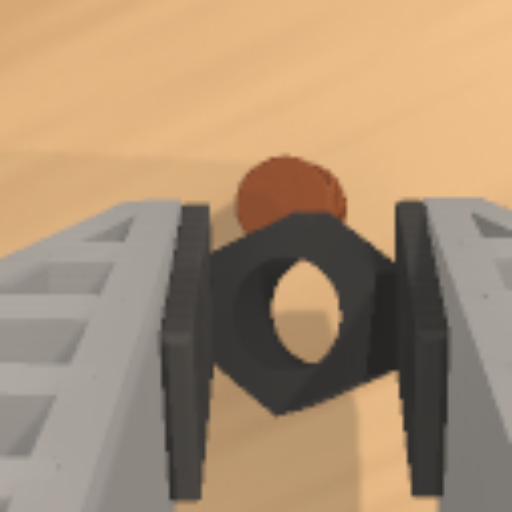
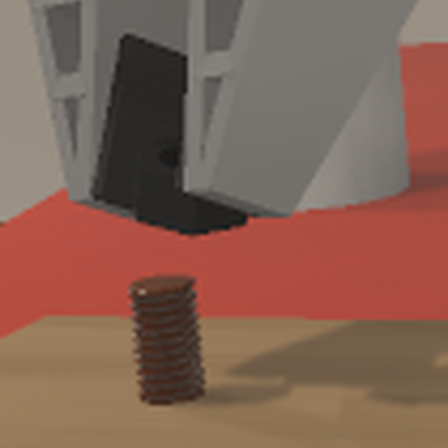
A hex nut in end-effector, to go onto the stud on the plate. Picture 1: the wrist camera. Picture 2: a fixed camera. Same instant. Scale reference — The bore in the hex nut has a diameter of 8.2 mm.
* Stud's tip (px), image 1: [282, 204]
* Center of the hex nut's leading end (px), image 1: [322, 310]
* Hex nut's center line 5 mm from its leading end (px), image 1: [295, 313]
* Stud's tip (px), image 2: [161, 282]
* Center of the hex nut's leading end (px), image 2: [188, 212]
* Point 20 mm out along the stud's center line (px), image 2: [143, 109]
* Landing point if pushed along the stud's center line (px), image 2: [194, 263]
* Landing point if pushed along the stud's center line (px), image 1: [330, 306]
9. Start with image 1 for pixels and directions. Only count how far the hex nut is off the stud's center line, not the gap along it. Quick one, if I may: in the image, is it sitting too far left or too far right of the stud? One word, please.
right
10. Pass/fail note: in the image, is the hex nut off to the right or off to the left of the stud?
Off to the right
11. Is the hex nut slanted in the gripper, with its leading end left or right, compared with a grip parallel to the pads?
Right
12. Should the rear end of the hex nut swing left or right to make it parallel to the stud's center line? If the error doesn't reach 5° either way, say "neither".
Right
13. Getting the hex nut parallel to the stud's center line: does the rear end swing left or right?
Right
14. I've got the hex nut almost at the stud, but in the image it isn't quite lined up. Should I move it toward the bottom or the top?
top
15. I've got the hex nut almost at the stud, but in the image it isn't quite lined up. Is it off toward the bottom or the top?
bottom
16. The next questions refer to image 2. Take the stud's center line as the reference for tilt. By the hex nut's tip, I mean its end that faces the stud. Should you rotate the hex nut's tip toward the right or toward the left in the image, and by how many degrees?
Toward the right, 9.4°
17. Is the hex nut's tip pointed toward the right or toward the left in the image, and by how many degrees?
Toward the left, 9.4°
